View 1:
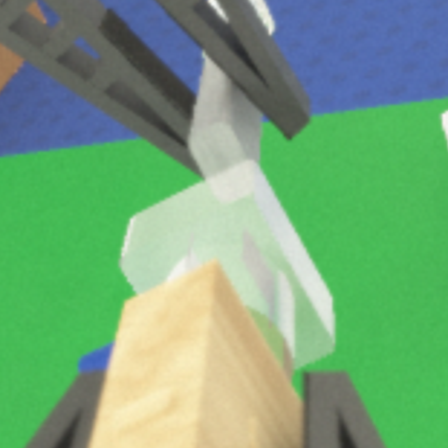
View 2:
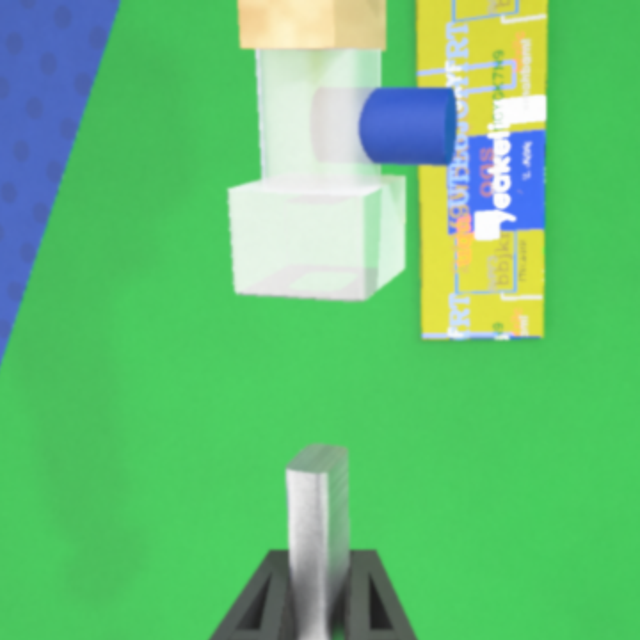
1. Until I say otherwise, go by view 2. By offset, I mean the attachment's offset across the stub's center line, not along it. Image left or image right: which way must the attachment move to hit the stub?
Image left
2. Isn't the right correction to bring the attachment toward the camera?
Yes
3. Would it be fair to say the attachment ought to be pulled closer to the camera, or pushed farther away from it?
pulled
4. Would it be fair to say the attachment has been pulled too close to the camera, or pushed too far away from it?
pushed
